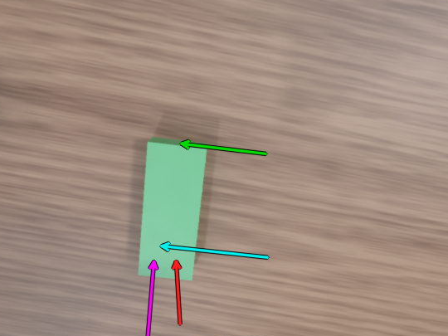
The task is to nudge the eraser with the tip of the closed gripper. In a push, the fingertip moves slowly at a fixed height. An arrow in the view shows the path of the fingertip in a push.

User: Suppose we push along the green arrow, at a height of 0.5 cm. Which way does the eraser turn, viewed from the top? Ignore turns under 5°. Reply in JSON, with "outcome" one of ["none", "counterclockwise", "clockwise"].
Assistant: {"outcome": "counterclockwise"}
